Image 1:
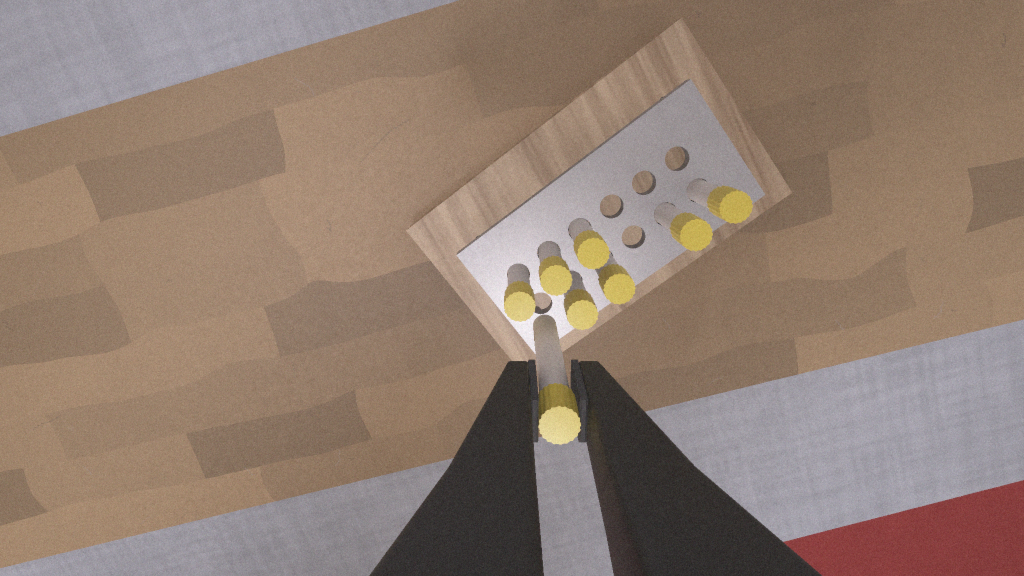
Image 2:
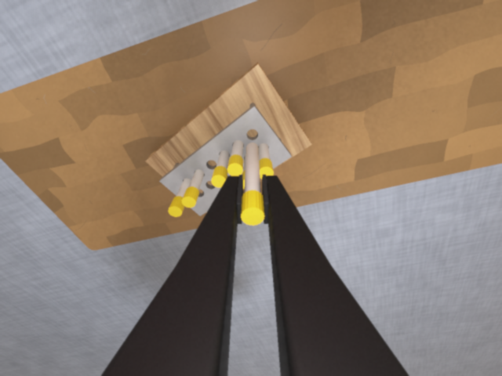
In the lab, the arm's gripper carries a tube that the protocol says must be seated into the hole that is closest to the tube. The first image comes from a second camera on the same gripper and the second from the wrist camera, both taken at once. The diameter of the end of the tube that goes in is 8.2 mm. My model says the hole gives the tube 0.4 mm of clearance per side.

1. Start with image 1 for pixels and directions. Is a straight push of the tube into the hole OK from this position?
Yes. It's lined up and straight, so guide it straight in.
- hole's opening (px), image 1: (540, 303)
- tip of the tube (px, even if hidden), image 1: (544, 324)
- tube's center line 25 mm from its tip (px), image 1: (548, 351)
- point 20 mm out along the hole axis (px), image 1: (543, 320)
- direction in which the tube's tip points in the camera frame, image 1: [0.00, -0.28, 0.96]
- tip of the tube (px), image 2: (252, 147)
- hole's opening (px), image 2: (252, 134)
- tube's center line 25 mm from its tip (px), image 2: (252, 164)
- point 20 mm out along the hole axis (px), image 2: (252, 144)
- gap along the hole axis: 24.7 mm
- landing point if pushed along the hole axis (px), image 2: (252, 134)
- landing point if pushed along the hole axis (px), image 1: (541, 303)
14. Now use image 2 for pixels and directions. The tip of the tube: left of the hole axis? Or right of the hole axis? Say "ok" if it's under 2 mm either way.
ok
